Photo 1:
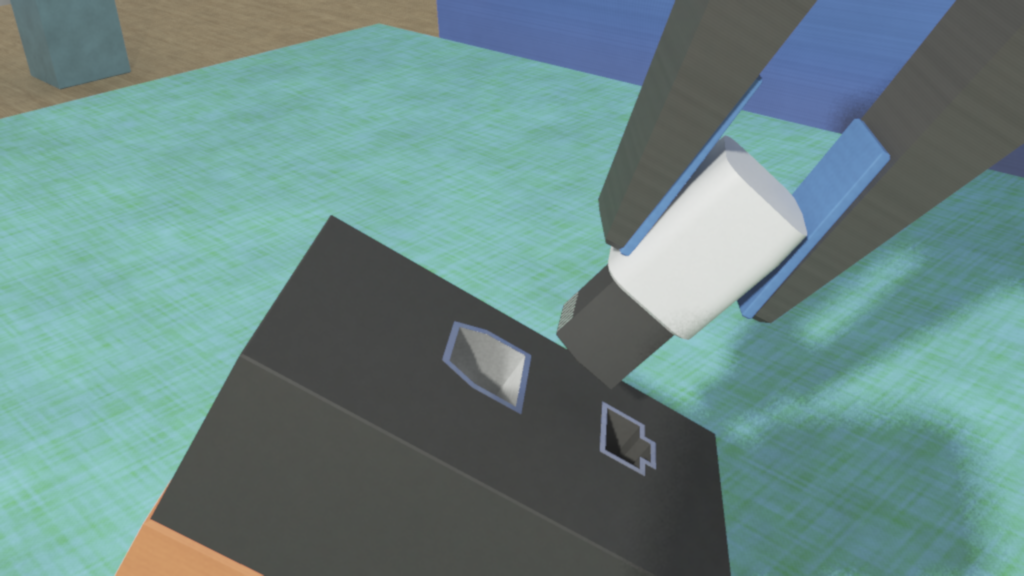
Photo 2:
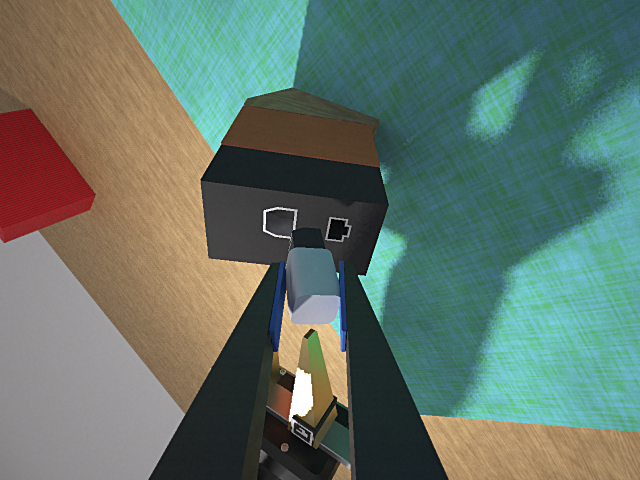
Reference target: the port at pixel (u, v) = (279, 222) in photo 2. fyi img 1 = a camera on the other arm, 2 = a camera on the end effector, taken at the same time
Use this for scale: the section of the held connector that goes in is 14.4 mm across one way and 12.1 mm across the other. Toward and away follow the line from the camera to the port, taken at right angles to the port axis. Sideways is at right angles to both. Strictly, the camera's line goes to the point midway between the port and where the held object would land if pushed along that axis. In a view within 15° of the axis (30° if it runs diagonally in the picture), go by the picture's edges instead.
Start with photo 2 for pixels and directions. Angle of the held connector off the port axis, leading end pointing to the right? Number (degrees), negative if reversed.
-10

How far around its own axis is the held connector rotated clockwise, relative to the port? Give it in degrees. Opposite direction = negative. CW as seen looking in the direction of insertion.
4

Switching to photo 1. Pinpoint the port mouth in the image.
(487, 362)

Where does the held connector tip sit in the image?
(586, 343)

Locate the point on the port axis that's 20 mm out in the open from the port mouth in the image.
(551, 272)

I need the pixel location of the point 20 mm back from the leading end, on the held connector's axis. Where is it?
(675, 264)

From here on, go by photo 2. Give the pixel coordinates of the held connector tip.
(303, 240)

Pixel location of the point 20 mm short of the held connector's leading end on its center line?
(309, 273)

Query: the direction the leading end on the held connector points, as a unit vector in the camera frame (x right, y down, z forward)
[-0.17, -0.65, 0.74]

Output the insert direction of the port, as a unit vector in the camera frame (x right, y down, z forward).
[0.00, -0.64, 0.77]

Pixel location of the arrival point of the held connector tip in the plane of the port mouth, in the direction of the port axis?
(305, 224)

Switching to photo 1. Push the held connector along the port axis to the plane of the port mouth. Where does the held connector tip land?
(548, 392)
